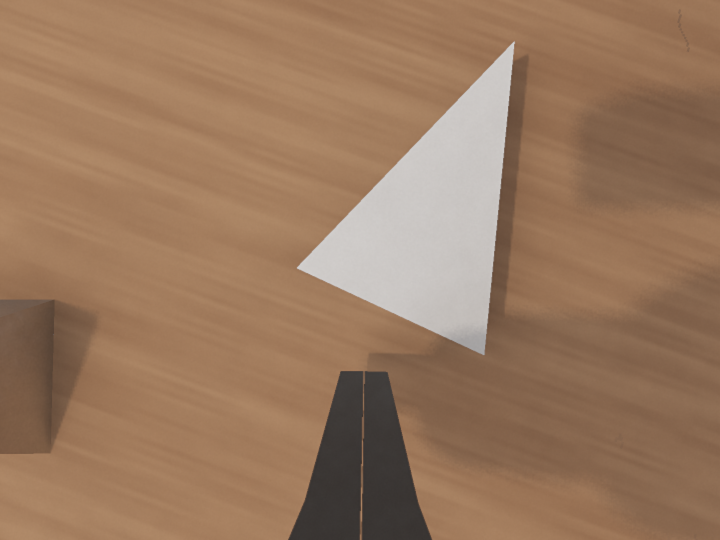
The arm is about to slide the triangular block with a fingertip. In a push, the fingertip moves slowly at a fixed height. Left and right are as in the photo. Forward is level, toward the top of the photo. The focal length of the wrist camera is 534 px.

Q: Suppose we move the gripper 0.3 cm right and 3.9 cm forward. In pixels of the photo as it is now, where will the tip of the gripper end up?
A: [375, 222]

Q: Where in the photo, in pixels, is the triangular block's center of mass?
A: [428, 224]

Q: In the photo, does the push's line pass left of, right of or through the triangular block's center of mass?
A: Left of it

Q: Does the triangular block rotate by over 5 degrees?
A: Yes.

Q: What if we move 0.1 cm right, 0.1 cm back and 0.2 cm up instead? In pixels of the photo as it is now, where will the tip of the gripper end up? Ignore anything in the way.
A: [369, 386]

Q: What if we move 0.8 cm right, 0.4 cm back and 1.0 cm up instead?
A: [397, 404]

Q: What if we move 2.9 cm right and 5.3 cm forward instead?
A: [481, 166]
